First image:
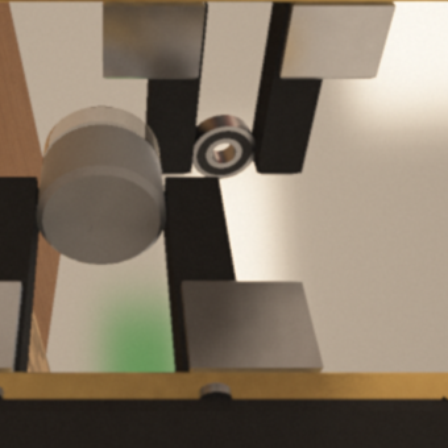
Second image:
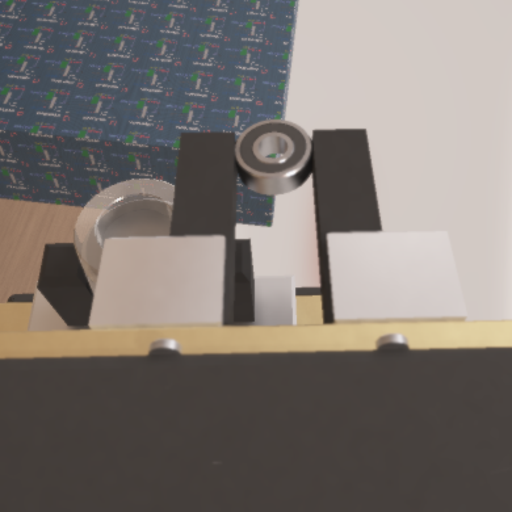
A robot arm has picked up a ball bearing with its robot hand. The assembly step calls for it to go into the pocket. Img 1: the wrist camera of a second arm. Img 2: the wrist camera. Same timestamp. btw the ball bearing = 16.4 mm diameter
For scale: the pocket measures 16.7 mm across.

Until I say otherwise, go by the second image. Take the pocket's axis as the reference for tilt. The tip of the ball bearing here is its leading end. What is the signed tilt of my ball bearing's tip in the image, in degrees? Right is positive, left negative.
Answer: 4°
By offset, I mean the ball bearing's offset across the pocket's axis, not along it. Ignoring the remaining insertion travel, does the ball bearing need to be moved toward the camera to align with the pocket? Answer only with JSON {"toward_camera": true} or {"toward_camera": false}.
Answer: {"toward_camera": true}
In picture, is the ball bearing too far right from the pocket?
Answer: Yes
